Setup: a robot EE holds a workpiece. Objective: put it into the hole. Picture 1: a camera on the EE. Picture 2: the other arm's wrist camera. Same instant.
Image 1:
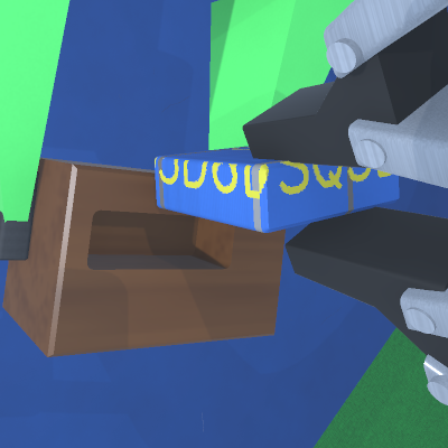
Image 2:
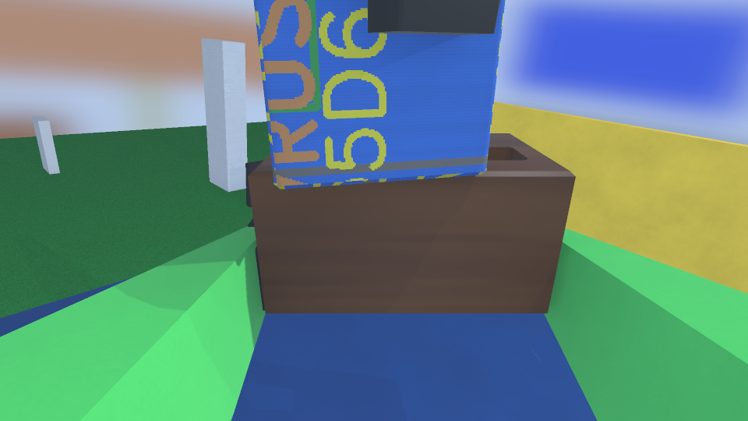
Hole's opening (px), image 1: (167, 241)
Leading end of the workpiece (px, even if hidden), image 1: (220, 172)
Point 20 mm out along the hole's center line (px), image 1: (221, 261)
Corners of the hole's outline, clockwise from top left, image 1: (93, 209), (235, 218), (230, 269), (86, 269)
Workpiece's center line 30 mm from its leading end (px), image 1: (316, 183)
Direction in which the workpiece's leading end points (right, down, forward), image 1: [-0.51, -0.01, 0.86]
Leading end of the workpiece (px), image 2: (379, 173)
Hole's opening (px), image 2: (434, 153)
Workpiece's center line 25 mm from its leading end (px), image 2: (379, 37)
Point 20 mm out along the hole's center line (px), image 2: (439, 65)
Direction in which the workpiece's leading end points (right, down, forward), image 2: [0.01, 0.92, 0.39]
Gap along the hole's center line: 0 mm
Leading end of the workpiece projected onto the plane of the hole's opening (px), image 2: (379, 175)
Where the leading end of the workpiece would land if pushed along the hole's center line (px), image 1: (219, 172)

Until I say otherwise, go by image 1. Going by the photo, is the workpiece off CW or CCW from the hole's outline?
It's off 12° CCW.

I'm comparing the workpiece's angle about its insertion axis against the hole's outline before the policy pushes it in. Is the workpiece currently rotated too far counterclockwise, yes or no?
Yes.

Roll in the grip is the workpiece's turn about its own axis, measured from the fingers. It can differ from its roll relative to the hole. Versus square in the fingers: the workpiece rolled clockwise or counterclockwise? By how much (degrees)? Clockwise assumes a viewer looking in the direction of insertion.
Clockwise, 22 degrees

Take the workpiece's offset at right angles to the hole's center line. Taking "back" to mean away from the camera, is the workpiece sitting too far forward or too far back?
too far back

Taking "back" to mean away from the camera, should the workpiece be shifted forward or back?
forward

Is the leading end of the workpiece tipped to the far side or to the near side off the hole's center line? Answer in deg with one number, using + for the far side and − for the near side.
0

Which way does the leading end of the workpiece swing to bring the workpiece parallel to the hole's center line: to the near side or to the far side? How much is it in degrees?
0 degrees

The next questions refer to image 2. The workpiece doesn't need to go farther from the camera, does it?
Yes, it does.

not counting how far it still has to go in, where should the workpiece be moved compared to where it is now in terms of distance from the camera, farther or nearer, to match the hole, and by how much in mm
farther, 19 mm
